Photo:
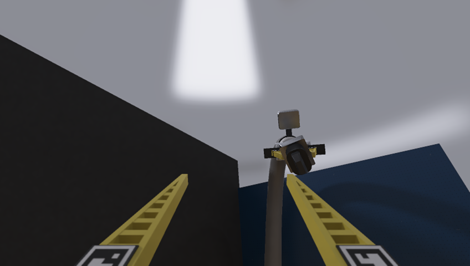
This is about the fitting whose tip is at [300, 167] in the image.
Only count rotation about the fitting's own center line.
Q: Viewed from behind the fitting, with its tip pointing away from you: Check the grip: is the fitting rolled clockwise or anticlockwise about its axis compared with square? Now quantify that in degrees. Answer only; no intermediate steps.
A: 19 degrees clockwise
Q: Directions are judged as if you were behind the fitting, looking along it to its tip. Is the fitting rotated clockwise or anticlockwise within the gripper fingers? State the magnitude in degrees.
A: 19 degrees clockwise
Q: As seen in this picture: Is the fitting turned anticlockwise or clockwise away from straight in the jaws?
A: Anticlockwise
